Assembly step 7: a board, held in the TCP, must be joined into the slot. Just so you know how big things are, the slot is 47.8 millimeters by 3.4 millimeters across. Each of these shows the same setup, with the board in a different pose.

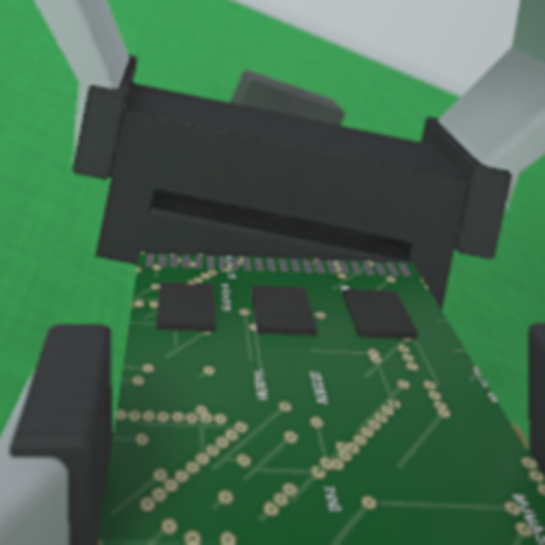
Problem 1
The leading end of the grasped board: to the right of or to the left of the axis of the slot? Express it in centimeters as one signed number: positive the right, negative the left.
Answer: -0.28
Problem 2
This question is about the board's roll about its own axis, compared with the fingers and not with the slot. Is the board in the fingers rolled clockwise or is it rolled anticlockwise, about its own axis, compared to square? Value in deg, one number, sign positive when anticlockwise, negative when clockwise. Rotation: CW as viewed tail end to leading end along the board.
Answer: -2
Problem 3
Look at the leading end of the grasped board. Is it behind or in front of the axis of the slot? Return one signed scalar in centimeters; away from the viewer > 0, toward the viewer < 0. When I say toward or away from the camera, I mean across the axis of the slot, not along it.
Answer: +0.09
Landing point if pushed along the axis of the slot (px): (269, 236)

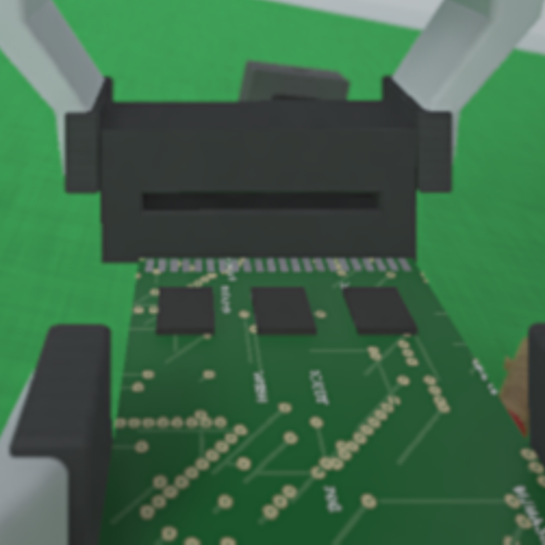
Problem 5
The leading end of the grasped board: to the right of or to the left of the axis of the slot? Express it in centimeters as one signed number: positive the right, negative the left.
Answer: 0.00
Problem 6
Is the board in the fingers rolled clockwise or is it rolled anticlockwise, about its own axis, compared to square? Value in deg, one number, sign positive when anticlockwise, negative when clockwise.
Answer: 0
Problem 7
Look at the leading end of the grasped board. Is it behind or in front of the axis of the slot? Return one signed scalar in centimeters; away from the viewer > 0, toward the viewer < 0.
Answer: 0.00
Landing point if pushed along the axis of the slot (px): (261, 203)

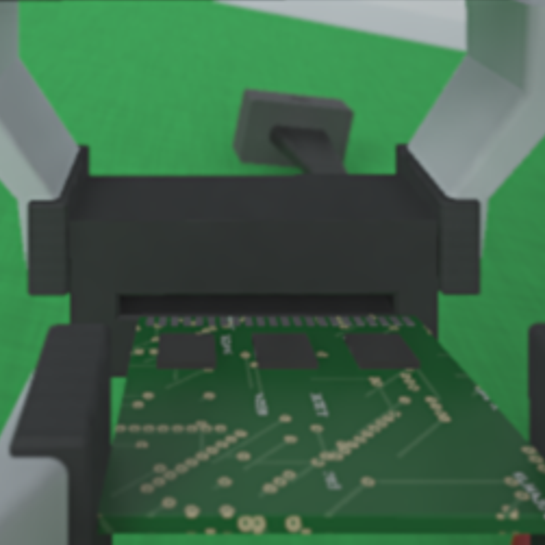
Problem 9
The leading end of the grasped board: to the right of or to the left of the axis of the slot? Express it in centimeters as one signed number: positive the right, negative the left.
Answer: +0.29
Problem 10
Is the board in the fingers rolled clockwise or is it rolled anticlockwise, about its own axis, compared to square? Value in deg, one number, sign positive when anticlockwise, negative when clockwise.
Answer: 0
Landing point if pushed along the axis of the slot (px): (274, 305)

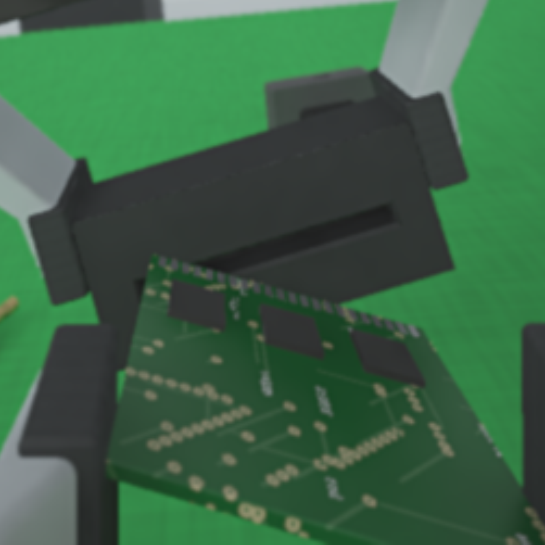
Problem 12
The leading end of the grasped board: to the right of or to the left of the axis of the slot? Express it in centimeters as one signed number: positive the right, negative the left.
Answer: +0.11
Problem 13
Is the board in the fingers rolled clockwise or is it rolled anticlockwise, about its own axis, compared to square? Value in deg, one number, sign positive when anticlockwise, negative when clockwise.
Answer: -14
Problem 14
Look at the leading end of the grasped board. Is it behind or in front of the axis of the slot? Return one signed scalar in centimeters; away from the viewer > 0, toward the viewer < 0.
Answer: +0.36
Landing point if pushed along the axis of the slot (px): (278, 272)

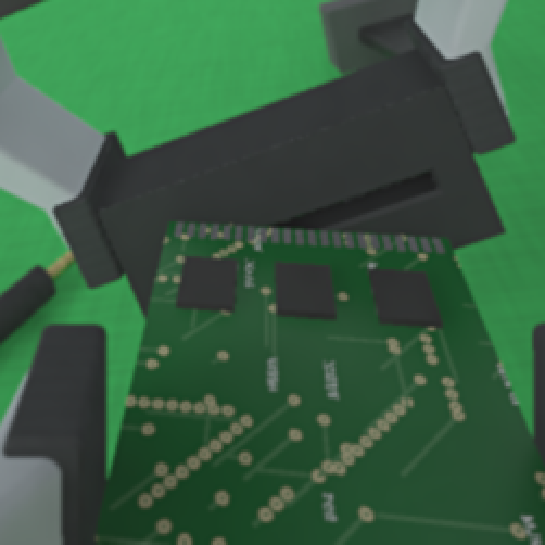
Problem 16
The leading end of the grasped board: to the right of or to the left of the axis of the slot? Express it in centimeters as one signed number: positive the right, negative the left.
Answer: +0.06
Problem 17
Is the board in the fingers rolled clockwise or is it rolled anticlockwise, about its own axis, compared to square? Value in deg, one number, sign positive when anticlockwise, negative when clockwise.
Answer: +1
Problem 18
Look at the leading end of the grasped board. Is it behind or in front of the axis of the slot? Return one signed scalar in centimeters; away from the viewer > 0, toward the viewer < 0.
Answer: -0.03
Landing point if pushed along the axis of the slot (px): (304, 226)
